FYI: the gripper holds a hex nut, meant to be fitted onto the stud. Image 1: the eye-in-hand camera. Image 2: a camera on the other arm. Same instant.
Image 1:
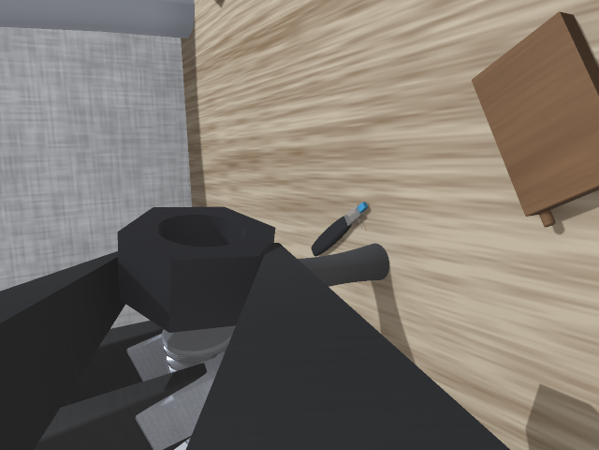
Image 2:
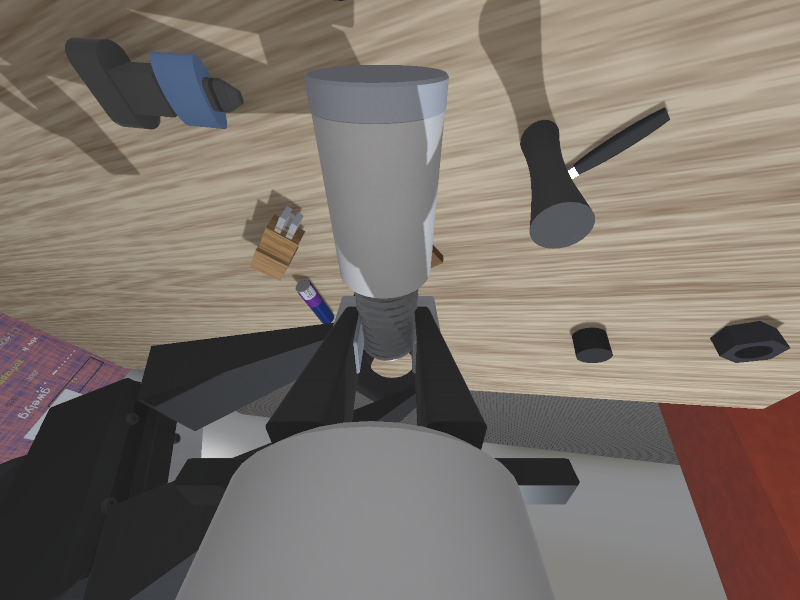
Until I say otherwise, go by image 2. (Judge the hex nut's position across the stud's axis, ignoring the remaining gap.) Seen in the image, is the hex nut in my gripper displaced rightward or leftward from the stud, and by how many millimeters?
Rightward, 1.5 mm

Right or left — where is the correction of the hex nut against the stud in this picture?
Left

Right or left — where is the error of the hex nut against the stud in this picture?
Right

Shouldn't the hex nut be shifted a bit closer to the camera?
Yes

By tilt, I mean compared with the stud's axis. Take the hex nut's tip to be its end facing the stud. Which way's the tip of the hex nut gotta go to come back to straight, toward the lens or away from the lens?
Away
